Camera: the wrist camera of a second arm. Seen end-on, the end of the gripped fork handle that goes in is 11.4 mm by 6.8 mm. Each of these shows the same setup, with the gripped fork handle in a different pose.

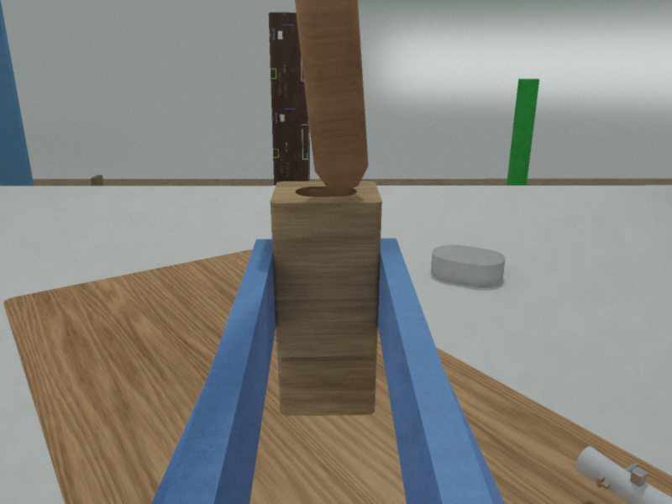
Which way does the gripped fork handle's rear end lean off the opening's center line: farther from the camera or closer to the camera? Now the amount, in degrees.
closer, 7°
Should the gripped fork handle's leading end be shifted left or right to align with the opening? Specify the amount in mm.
left, 3.6 mm
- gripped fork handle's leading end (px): [342, 185]
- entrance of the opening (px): [326, 191]
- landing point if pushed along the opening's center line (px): [342, 193]

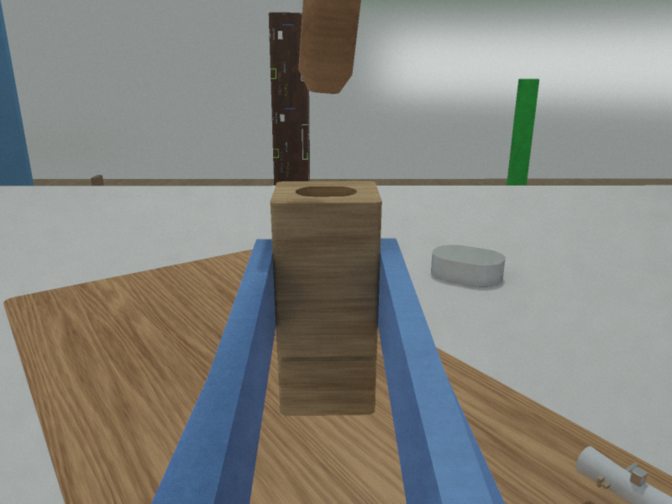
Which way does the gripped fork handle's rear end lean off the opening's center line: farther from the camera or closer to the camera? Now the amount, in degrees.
closer, 11°
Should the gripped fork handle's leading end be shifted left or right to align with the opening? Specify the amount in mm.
right, 0.3 mm
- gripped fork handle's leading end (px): [323, 90]
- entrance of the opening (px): [326, 191]
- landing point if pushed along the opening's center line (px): [324, 185]
